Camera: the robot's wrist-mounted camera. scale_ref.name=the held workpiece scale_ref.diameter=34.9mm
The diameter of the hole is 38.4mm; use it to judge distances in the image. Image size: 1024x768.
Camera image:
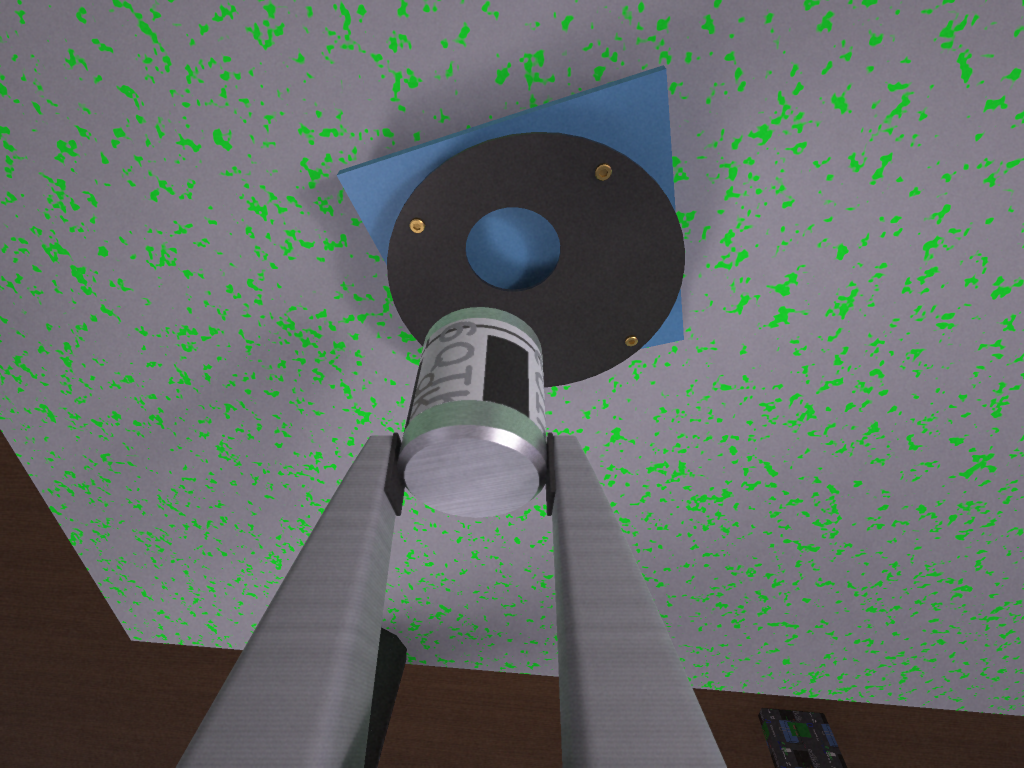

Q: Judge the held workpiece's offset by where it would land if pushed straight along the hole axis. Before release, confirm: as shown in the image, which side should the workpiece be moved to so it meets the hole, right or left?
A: Right

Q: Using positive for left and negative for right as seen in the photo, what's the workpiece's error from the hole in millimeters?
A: +9.2 mm

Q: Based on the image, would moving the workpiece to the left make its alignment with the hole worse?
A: Yes

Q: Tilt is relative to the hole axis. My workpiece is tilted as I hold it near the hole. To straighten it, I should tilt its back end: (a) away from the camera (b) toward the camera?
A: a

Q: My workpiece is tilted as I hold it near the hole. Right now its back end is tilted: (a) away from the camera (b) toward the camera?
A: b

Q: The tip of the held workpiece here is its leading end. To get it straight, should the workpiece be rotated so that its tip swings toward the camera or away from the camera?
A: Toward the camera

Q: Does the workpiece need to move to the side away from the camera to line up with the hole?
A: Yes
